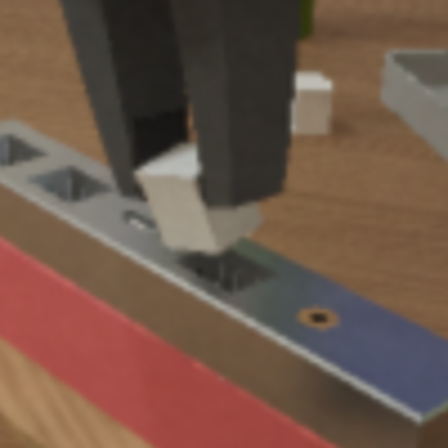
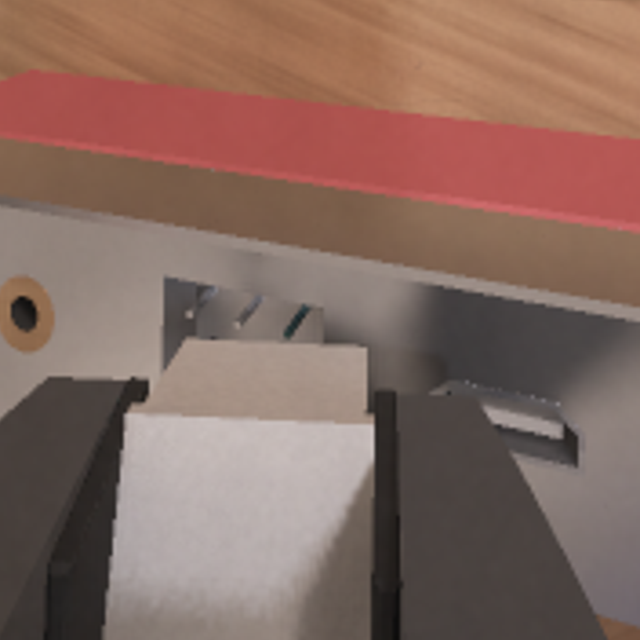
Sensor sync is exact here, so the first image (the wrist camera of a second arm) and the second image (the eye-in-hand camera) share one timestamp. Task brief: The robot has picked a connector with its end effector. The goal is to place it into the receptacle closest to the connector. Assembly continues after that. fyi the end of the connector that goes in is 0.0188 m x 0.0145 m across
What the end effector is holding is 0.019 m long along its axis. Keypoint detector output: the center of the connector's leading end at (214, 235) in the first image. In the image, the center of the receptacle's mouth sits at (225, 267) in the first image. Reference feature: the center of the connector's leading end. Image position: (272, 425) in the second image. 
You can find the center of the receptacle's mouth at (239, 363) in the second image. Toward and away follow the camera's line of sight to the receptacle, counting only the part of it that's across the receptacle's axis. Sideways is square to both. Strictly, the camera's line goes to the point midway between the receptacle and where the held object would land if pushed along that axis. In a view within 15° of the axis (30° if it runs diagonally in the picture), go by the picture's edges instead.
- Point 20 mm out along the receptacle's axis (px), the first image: (231, 186)
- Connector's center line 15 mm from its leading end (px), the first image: (192, 176)
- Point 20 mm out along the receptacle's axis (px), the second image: (134, 502)
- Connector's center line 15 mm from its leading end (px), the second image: (250, 504)
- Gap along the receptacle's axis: 5.0 mm
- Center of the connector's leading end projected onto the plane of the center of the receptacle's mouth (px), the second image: (291, 393)
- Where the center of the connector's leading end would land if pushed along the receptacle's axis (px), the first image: (212, 255)
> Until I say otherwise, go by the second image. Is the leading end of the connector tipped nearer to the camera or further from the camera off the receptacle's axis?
Further
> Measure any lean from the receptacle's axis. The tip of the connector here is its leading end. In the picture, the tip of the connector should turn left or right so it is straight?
right
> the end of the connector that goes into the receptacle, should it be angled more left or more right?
right
